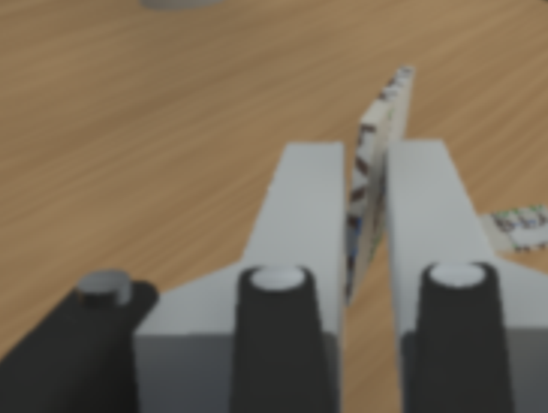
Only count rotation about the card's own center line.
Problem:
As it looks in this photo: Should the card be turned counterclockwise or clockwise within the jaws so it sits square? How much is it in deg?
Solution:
9.5° counterclockwise
